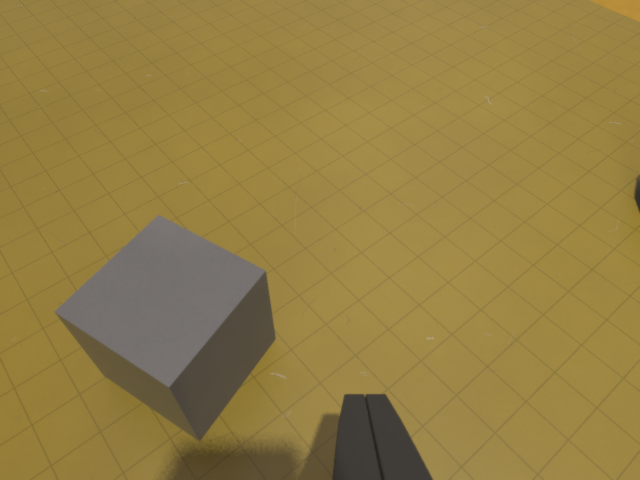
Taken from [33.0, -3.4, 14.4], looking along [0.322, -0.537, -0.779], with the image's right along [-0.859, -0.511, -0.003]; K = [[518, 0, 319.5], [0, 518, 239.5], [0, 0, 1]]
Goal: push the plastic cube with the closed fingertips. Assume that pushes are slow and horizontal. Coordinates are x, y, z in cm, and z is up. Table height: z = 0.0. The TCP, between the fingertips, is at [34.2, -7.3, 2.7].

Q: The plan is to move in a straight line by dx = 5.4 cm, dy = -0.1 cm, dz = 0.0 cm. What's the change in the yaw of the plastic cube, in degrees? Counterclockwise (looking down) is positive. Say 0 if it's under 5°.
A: 0
